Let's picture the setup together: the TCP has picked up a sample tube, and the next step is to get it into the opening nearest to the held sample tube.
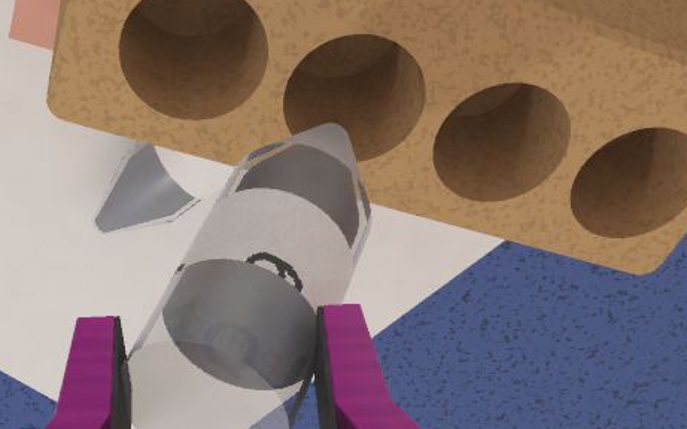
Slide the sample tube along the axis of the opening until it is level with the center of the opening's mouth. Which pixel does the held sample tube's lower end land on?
(326, 102)

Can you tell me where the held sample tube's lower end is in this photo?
(332, 138)

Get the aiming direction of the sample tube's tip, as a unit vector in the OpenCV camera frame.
[0.30, -0.71, 0.64]

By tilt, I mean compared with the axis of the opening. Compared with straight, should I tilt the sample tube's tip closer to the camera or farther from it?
Closer to the camera.

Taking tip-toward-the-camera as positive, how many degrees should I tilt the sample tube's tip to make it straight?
5.5 degrees

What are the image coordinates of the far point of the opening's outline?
(364, 160)

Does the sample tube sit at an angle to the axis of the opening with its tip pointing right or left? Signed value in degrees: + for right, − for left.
+19.6

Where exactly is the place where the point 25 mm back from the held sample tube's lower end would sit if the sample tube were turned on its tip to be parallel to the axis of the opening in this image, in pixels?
(347, 228)

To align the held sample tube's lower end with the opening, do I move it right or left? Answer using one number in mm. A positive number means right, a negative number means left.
+5.0

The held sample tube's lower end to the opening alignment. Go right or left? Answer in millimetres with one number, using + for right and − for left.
+5.0
